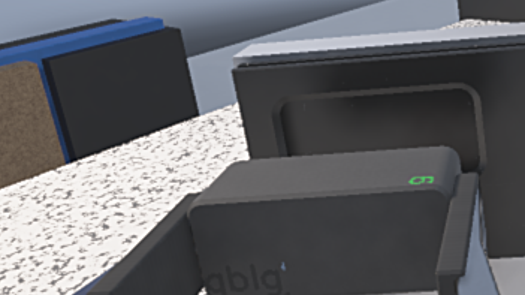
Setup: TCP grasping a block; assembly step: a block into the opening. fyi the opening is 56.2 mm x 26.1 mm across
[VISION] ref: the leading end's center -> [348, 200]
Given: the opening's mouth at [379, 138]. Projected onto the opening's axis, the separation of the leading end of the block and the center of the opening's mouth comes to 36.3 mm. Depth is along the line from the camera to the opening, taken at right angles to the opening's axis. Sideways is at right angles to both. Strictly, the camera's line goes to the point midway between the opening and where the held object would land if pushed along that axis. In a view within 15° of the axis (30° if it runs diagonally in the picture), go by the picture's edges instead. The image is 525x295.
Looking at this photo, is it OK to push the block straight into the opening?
Yes. It's lined up and straight, so push it straight in.
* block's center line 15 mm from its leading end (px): [330, 234]
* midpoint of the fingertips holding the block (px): [337, 218]
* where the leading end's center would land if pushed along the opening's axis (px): [380, 138]
